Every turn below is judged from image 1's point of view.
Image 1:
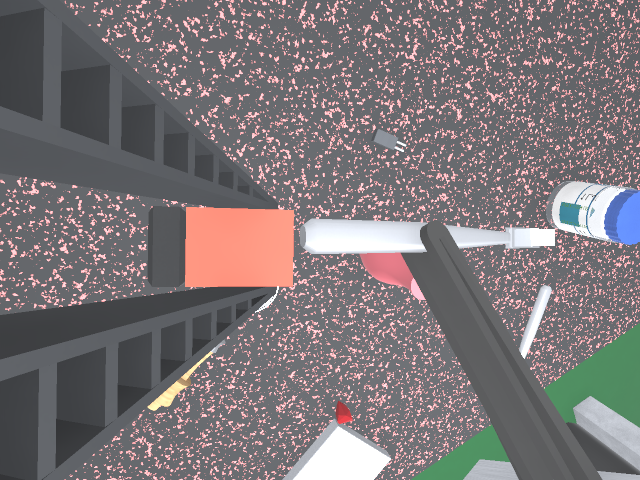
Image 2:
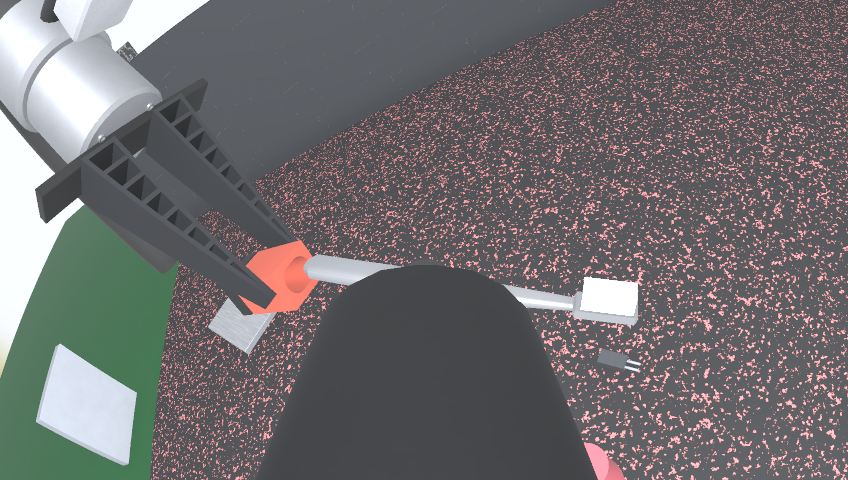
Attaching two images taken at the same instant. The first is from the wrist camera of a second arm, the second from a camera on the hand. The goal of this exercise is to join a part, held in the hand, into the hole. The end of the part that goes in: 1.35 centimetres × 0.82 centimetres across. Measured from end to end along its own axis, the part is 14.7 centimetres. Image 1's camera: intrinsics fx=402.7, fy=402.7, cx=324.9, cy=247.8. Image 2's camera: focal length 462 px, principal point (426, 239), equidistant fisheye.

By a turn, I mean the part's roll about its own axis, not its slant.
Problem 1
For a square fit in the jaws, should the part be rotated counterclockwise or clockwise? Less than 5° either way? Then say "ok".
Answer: Counterclockwise
